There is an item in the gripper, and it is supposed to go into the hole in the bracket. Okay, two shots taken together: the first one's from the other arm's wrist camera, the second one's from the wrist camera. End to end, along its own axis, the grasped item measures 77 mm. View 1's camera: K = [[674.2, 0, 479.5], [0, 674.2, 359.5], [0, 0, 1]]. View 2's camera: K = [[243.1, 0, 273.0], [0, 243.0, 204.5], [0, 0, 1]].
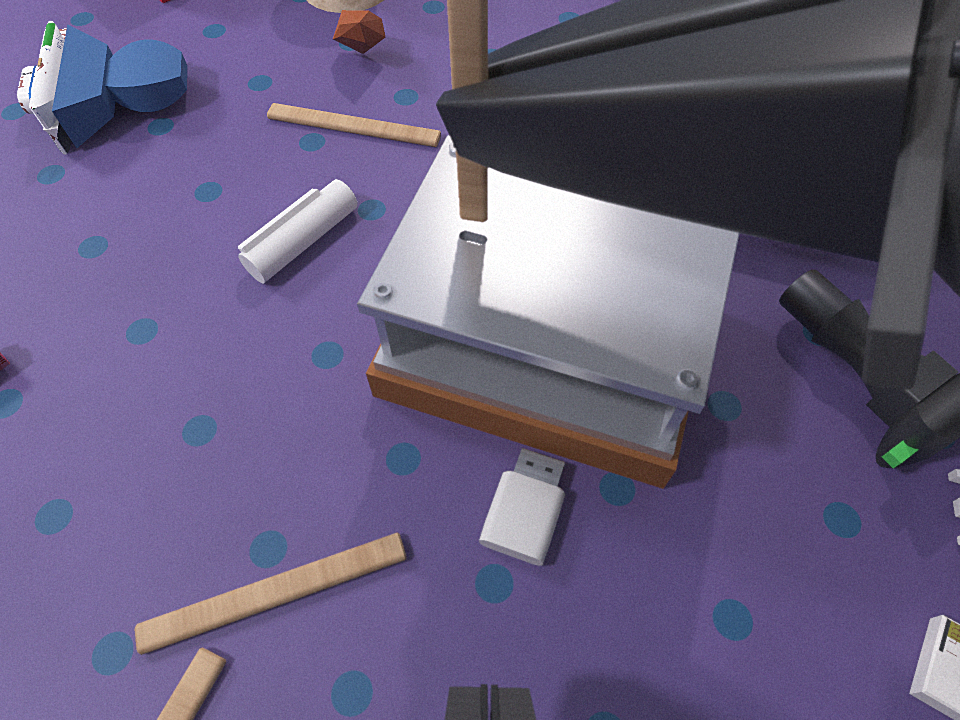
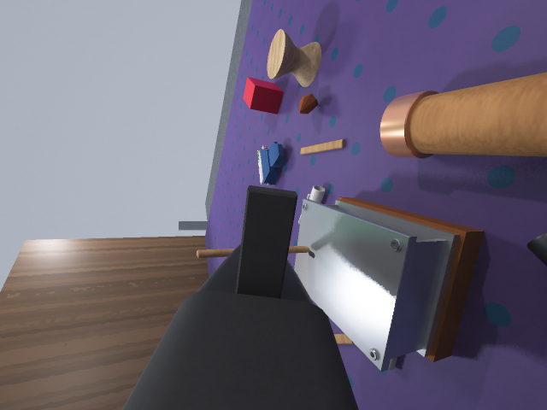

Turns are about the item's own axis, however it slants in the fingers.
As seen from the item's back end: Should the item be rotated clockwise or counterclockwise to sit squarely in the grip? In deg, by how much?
12° clockwise
